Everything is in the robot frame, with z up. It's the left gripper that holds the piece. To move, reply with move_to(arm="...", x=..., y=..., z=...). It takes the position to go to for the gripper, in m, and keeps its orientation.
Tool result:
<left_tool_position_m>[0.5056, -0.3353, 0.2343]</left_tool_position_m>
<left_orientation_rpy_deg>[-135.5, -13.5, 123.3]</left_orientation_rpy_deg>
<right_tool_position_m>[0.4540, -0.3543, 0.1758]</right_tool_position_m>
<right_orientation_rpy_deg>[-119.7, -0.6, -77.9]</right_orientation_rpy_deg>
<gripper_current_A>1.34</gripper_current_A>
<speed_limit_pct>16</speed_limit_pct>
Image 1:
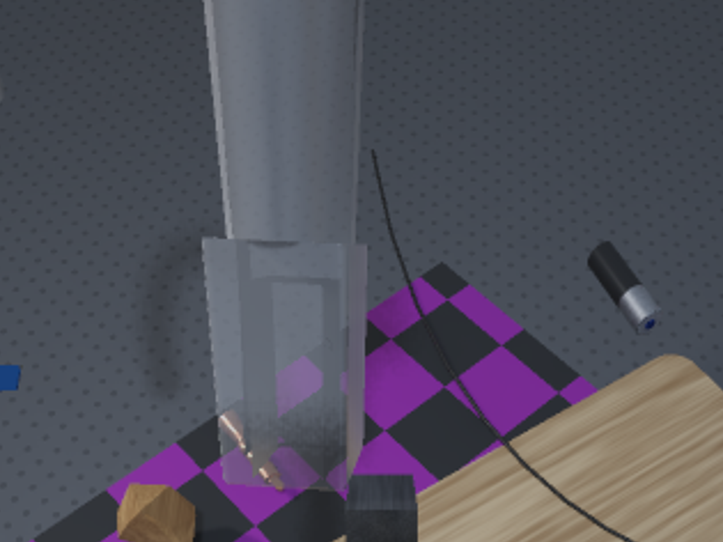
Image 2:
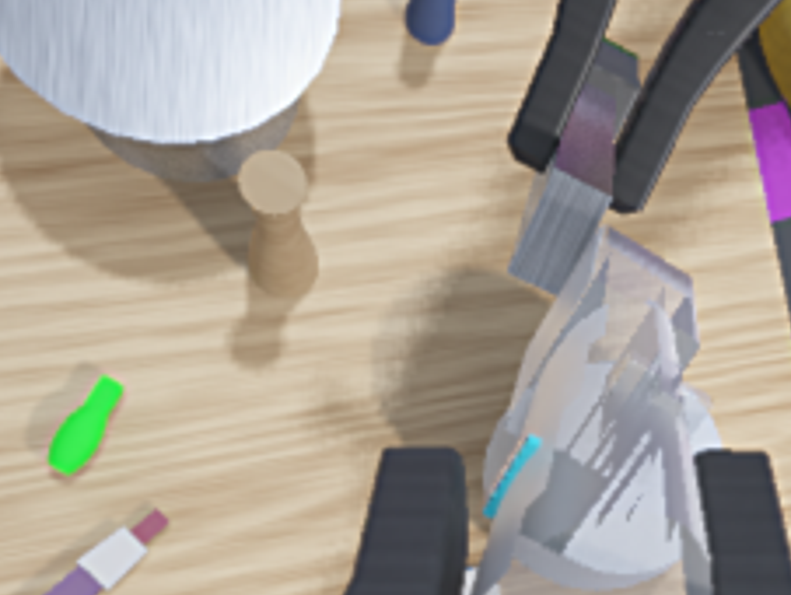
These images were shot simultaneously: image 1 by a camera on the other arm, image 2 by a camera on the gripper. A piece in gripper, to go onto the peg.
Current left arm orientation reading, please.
[-135.5, -13.5, 123.3]

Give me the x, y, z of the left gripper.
[0.5056, -0.3353, 0.2343]
